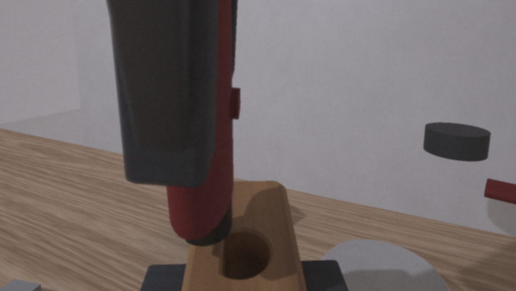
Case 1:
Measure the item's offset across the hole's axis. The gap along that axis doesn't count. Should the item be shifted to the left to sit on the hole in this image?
No

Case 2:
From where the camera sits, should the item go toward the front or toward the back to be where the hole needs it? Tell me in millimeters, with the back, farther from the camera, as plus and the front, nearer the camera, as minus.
-2.4 mm

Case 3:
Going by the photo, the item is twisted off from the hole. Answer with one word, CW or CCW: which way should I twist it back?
CCW

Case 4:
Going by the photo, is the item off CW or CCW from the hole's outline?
It's off 3.2° CW.
